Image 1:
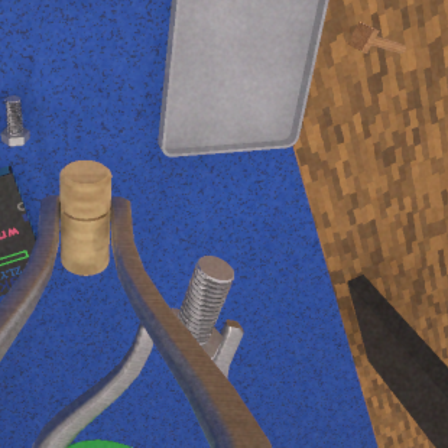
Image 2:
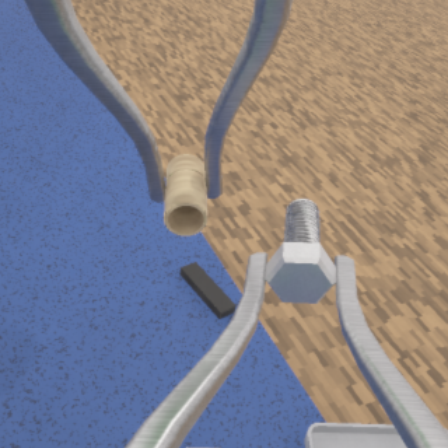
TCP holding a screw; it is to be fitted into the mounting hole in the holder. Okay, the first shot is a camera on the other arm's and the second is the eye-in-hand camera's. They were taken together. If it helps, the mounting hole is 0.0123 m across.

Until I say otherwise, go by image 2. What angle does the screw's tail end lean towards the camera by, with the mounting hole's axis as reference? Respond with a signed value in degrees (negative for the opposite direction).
+1

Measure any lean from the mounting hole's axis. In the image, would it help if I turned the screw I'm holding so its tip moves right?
No

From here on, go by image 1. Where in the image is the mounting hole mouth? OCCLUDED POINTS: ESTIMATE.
x=84, y=259

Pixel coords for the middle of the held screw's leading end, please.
x=216, y=267

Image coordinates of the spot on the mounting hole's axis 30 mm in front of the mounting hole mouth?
x=84, y=329

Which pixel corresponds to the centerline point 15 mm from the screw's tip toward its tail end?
x=202, y=303

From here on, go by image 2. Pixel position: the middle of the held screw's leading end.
x=302, y=211

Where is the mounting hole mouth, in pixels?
x=185, y=219

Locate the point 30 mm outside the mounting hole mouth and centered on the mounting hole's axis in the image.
x=185, y=280

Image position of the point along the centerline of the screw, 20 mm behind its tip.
x=301, y=249

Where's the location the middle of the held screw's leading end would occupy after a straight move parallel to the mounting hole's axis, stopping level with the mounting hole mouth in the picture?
x=302, y=209

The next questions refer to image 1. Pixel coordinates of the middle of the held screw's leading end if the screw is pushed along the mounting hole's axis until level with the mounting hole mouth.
x=216, y=264
